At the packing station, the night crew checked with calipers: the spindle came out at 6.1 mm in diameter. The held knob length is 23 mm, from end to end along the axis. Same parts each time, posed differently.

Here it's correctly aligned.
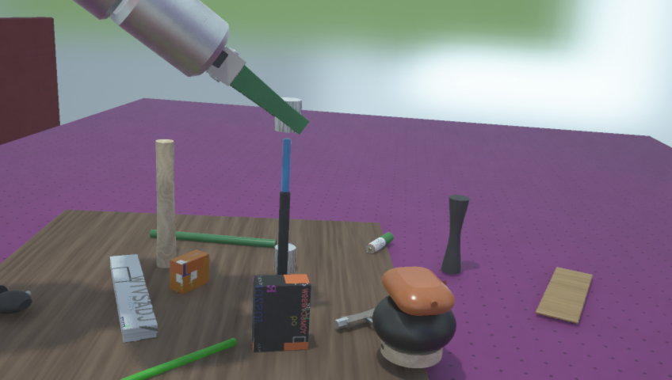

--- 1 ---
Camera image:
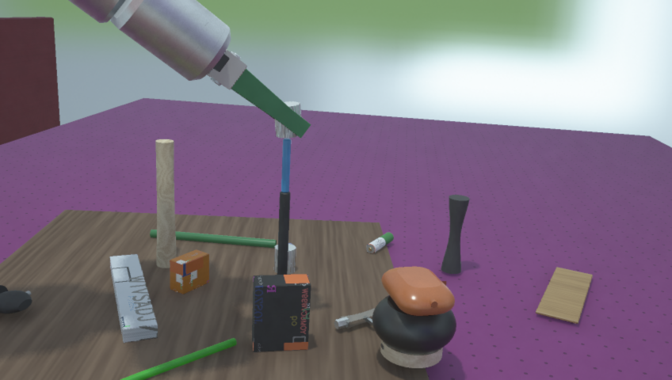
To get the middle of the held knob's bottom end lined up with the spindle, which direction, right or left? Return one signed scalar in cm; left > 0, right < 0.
0.16
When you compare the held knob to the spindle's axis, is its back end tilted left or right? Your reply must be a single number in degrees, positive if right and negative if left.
-7
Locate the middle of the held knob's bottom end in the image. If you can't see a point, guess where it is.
(289, 134)

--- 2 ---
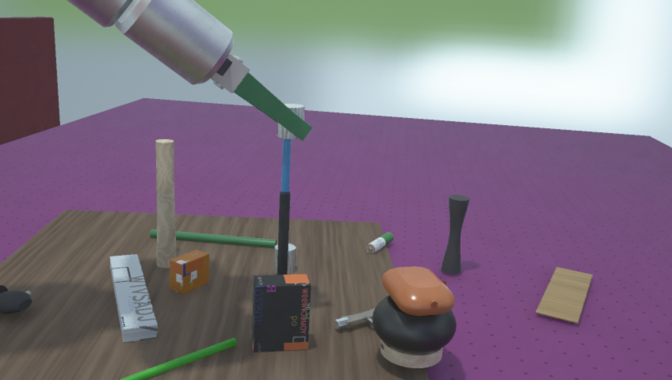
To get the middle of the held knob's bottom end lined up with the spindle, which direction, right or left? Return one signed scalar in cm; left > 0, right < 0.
0.24
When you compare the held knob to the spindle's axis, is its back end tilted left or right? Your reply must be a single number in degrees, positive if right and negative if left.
0
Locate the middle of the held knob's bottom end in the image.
(290, 136)

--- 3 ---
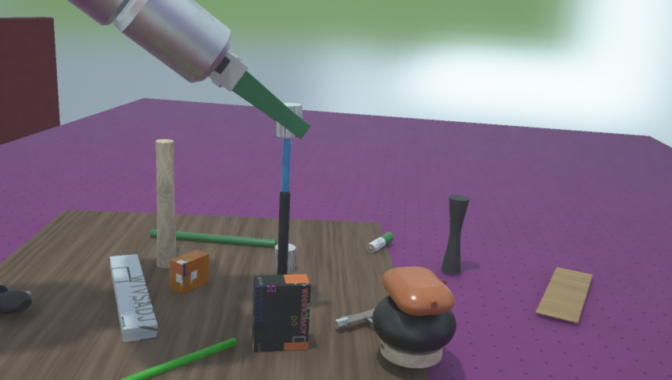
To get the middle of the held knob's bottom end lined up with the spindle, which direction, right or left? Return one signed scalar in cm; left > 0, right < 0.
0.14
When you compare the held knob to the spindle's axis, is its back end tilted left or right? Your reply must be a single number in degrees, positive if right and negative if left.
-3
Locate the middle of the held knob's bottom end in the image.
(289, 135)

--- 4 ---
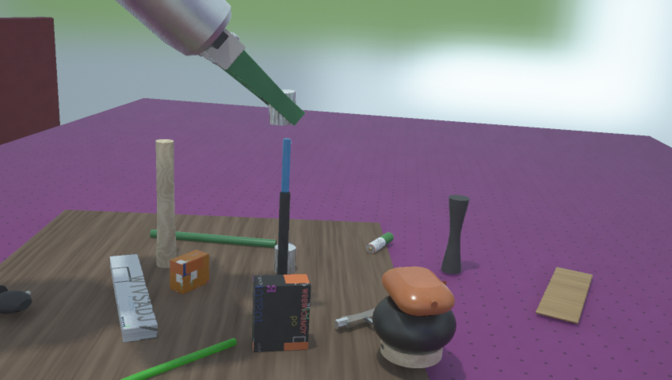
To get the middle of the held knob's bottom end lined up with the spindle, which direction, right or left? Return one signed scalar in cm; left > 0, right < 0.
-0.33
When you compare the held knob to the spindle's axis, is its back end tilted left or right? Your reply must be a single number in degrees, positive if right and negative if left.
-4
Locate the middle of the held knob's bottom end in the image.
(283, 122)

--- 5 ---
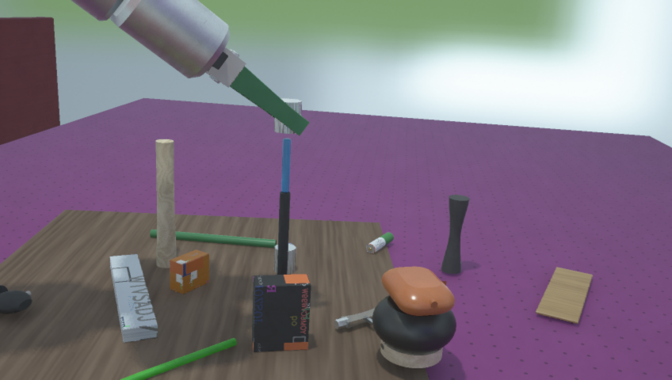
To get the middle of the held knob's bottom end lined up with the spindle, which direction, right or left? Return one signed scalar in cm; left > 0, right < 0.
0.00
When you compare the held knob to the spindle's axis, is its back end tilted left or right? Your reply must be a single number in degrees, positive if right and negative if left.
0
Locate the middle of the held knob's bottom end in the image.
(287, 131)

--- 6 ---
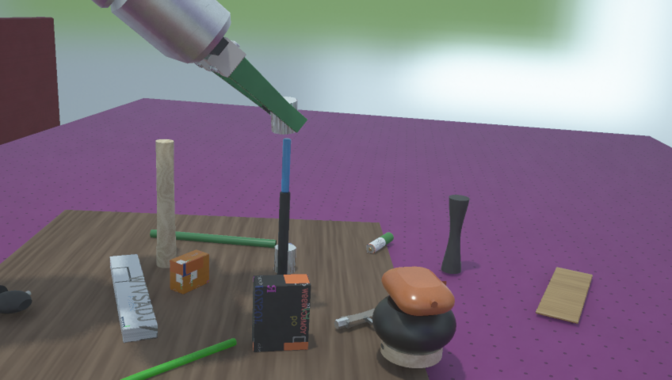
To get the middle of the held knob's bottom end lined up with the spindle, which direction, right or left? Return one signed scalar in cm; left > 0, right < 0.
-0.18
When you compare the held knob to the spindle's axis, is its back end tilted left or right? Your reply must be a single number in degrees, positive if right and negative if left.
-4
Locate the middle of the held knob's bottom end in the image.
(284, 130)

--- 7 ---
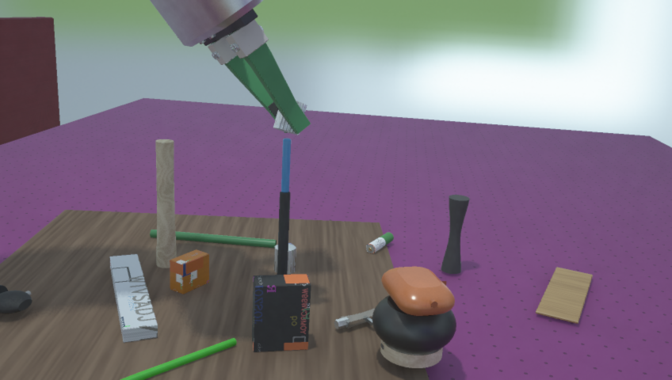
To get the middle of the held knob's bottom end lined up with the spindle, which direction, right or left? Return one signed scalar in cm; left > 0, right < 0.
-0.09
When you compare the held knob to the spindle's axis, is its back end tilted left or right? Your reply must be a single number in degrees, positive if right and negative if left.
13
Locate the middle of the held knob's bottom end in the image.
(286, 131)
